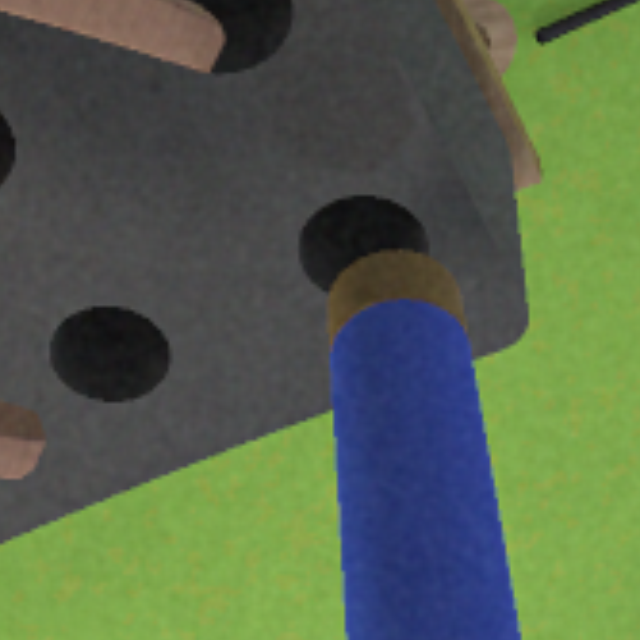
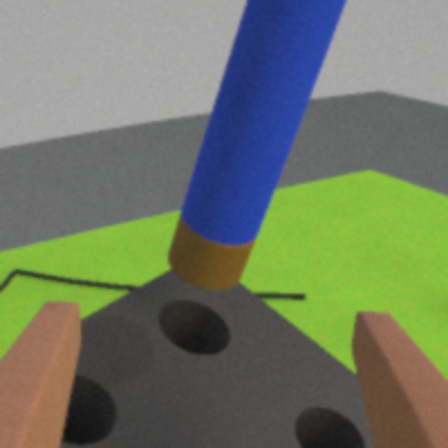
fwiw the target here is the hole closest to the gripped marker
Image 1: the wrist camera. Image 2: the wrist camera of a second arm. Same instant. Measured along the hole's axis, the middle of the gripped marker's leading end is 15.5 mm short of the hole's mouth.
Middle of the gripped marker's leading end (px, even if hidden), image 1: (394, 302)
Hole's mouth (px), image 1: (363, 249)
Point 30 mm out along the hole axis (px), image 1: (359, 374)
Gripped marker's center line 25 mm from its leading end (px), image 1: (406, 409)
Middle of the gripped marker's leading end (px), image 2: (203, 267)
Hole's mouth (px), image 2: (194, 326)
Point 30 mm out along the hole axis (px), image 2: (239, 232)
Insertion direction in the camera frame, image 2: [-0.33, 0.71, 0.61]
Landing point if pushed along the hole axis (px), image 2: (182, 314)
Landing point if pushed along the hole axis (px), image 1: (394, 242)

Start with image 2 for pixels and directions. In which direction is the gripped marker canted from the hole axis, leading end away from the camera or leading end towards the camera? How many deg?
Towards, 1°

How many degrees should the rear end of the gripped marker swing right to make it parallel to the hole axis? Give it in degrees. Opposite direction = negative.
5

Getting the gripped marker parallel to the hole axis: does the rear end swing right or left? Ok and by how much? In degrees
Right, 5°

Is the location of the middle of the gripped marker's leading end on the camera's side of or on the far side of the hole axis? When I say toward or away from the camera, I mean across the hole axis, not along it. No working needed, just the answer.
Far side

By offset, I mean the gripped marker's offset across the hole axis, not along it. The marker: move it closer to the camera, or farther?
Closer

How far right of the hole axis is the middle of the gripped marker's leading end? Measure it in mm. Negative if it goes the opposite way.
-3.9

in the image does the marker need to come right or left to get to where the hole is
right

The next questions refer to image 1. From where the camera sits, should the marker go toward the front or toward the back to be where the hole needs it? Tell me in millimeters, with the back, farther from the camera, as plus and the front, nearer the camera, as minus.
+1.4 mm
